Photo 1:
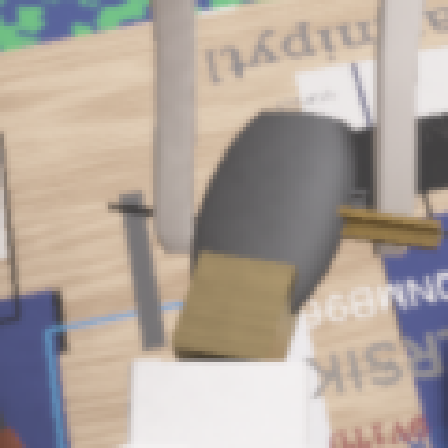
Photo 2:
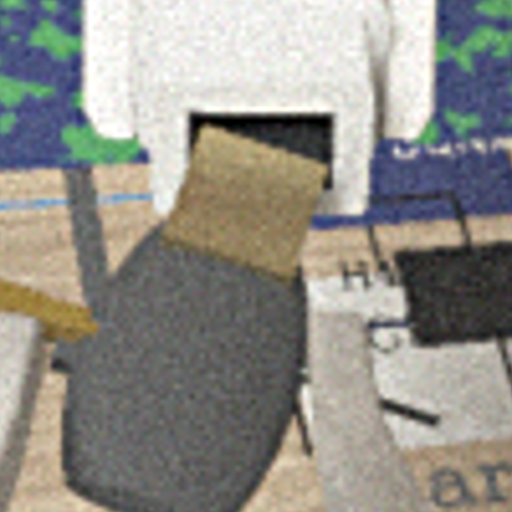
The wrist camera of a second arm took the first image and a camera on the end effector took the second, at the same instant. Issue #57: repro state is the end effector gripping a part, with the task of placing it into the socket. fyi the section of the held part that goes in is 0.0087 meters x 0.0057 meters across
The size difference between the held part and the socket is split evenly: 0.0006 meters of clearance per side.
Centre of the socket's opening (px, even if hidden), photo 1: (220, 385)
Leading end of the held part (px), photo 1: (223, 369)
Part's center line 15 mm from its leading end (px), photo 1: (269, 227)
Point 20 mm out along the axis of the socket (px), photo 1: (225, 175)
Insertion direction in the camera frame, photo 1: [0.00, 0.93, -0.37]
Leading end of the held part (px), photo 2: (258, 170)
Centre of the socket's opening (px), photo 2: (260, 151)
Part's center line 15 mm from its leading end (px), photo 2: (197, 345)
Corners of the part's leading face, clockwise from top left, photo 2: (206, 125), (325, 164), (308, 213), (192, 175)
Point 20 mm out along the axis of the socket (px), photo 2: (263, 371)
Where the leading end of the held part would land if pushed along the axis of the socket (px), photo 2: (257, 154)
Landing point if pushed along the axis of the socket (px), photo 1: (222, 386)
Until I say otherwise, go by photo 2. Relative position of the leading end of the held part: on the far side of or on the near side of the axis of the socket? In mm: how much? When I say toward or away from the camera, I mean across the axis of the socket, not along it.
0.3 mm to the far side
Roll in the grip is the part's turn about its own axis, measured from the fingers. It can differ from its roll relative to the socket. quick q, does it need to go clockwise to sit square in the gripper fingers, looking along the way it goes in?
no
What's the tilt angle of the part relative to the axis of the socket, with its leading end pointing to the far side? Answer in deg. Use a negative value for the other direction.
-7
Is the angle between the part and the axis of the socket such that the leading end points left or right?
Right
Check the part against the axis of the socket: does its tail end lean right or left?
Left
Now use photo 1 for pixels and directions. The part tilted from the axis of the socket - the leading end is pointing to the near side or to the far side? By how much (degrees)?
7° to the near side
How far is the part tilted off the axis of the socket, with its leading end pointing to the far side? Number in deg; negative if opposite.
-7
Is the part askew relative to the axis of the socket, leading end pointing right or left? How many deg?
15° left
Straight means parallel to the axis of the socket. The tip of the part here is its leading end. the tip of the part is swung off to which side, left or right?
left
